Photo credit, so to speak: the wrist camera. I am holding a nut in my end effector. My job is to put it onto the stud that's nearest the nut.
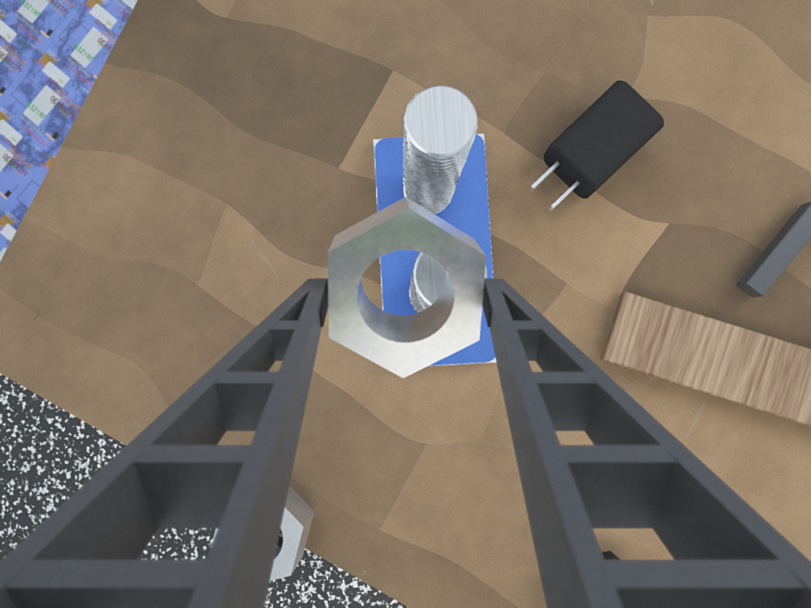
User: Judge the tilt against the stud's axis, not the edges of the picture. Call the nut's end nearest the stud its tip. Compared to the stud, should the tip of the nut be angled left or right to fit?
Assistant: Right.
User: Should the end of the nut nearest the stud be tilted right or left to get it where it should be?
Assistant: right
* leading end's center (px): [403, 275]
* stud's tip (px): [450, 274]
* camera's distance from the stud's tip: 16.9 cm
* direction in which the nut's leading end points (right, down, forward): [-0.03, -0.33, 0.94]
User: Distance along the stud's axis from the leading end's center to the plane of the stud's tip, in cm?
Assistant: Unclear when looking along the axis: roughly 0.50 to 2.30 cm. A look from the side would help.
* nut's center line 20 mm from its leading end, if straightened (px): [403, 266]
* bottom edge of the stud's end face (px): [450, 309]
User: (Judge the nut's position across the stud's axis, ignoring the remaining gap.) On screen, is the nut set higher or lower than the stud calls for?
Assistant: lower
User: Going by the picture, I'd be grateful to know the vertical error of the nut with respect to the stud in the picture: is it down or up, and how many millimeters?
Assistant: Down, 1.8 mm
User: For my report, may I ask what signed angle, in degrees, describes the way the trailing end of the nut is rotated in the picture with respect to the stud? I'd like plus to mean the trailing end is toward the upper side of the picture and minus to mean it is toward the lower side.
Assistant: -22°
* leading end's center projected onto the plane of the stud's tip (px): [403, 280]
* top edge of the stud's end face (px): [450, 239]
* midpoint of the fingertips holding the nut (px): [405, 285]
